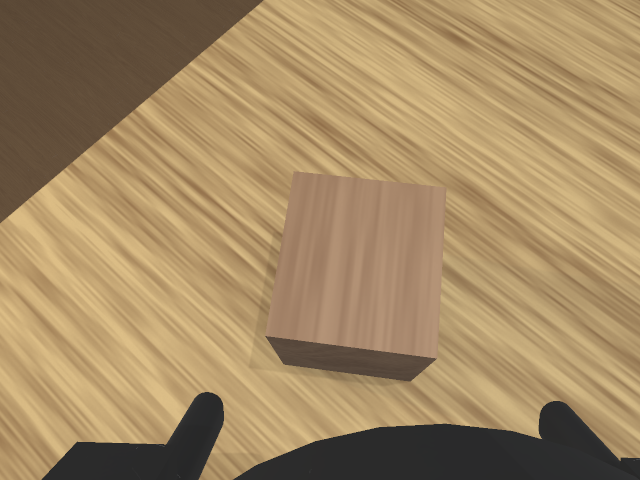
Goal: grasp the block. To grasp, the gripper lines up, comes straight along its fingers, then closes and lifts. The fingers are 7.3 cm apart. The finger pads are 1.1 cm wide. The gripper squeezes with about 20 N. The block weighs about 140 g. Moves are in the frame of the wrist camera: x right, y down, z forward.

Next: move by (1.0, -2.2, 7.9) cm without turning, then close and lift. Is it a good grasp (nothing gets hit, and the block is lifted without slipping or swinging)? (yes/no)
no

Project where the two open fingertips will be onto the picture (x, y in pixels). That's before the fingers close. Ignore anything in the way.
(288, 287) and (476, 291)

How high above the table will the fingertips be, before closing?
4.3 cm

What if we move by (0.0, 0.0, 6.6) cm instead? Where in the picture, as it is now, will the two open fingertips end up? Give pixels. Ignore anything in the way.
(258, 350) and (459, 355)

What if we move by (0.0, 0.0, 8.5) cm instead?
(263, 340) and (447, 344)

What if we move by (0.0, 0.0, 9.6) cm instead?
(266, 335) and (440, 339)

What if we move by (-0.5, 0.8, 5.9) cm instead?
(241, 378) and (450, 383)

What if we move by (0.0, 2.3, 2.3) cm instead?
(240, 464) and (501, 472)

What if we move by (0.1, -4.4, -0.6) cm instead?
(226, 226) and (552, 230)
